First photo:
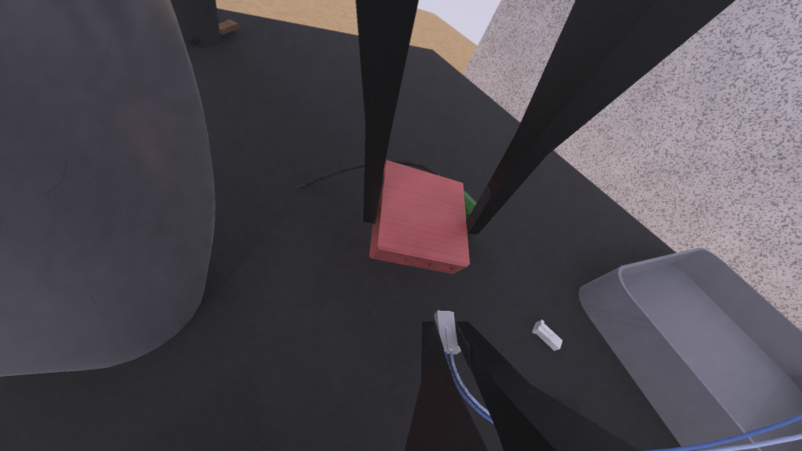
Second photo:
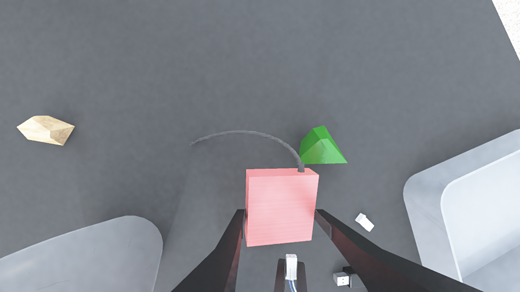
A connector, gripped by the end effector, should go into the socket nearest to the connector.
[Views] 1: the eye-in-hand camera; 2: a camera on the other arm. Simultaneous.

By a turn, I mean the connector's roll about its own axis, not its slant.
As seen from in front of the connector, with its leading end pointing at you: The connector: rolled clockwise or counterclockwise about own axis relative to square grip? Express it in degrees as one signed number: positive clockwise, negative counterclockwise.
-12.1

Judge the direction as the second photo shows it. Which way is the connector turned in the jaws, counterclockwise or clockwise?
counterclockwise

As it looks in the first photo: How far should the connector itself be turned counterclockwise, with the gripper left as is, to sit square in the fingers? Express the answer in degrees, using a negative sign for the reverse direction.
+12.1
